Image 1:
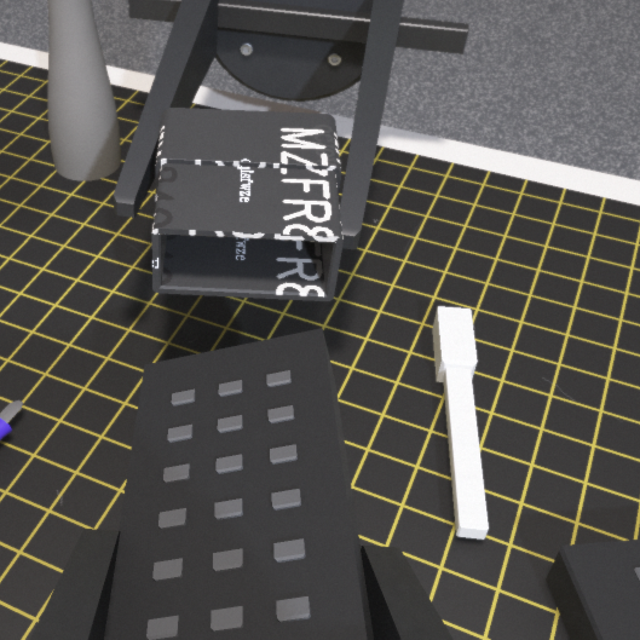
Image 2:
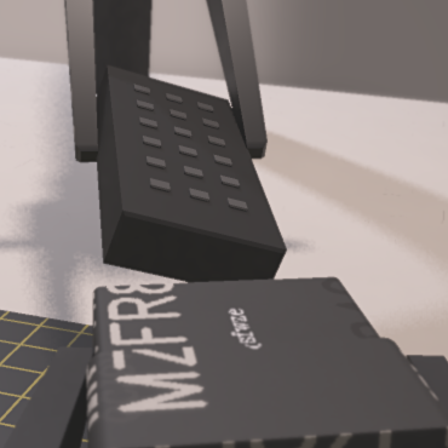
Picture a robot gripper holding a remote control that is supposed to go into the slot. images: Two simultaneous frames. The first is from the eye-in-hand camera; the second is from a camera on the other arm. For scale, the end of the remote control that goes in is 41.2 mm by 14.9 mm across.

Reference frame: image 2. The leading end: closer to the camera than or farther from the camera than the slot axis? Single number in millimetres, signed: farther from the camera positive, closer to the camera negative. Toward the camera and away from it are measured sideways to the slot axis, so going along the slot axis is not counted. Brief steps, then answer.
Image 2: leading end at (196, 258), slot at (218, 334)
Image 1: leading end at (239, 371), slot at (244, 266)
Let g be the gap along the axis, d the offset away from image 2's camera, and s the offset to the right in image 2
s ≈ 1.0 mm
In image 2 it looks 18.1 mm out along the axis: 0.47 g - 0.89 d + 0.01 s = 18.1
In image 1 it looks 24.1 mm out along the axis: 0.65 g + 0.71 d - 0.28 s = 24.1
Solving: g = 37.9 mm, d = -0.3 mm
Answer: -0.3
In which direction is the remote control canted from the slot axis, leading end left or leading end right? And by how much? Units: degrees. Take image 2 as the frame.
Left, 4°
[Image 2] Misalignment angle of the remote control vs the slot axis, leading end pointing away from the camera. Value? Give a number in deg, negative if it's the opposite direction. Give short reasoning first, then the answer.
Leading end at (196, 258)
50 mm back along its center line: (174, 160)
If it were straight, that would be at (174, 194)
The difference has a component of 32.6 px closer to the camera
At about 3.34 px/mm, that's 32.6 / 3.34 = 9.8 mm
Its tail end leans asin(9.8 / 50) = 11° that way, so its leading end points farther from the camera
Answer: 11
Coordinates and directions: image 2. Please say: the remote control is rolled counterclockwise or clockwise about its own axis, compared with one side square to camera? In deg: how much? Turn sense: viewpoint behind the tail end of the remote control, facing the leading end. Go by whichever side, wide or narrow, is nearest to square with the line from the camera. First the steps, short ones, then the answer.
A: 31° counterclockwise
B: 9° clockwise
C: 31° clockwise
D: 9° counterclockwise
Across its leading end, its midline runs from (116, 239) to (273, 276)
Square to the camera, that would run from (114, 277) to (278, 239)
So it's rolled about 31° counterclockwise
Answer: A
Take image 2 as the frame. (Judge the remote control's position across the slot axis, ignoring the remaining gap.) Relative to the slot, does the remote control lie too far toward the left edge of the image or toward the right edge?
It lies too far toward the right edge.
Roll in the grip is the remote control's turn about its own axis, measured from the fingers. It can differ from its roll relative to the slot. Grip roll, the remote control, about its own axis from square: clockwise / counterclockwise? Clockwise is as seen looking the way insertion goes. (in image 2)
Counterclockwise
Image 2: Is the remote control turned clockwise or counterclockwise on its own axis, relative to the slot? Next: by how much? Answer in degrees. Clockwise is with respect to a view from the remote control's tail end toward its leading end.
Counterclockwise, 17°
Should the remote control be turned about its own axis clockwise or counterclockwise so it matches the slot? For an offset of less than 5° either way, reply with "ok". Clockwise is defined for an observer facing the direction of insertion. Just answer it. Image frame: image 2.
Clockwise
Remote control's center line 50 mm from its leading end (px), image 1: (239, 528)
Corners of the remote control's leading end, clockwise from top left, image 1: (149, 364), (319, 329), (330, 377), (165, 409)
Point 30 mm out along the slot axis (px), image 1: (243, 348)
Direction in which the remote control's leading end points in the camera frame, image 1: [0.06, -0.52, 0.85]
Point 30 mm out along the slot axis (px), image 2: (197, 274)
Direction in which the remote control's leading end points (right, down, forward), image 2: [0.15, 0.43, -0.89]
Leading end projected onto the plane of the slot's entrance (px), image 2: (222, 330)
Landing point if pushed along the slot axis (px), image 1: (241, 263)
